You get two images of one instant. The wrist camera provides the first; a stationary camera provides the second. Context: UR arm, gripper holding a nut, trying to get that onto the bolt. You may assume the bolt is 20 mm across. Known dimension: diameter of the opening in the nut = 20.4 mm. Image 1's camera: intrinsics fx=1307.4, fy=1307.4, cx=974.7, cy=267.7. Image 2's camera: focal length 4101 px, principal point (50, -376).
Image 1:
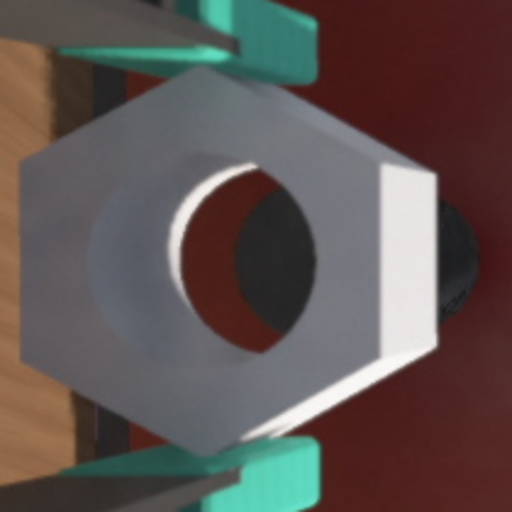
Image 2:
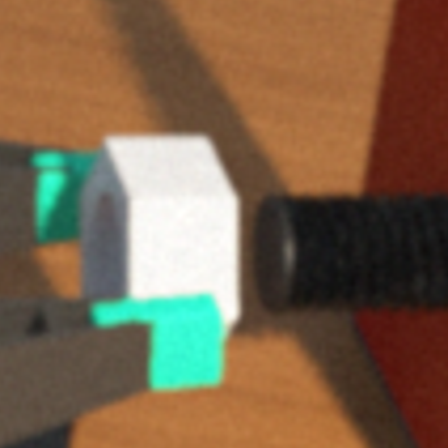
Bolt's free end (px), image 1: (318, 260)
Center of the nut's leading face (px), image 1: (279, 260)
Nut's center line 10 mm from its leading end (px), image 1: (237, 261)
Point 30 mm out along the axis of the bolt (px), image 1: (189, 261)
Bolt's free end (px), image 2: (267, 253)
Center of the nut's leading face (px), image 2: (207, 254)
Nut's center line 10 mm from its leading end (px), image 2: (147, 255)
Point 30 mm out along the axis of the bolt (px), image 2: (89, 254)
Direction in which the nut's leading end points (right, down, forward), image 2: [0.97, 0.03, 0.25]
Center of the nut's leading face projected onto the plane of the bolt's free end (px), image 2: (267, 254)
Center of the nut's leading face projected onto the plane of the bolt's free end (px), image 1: (317, 260)
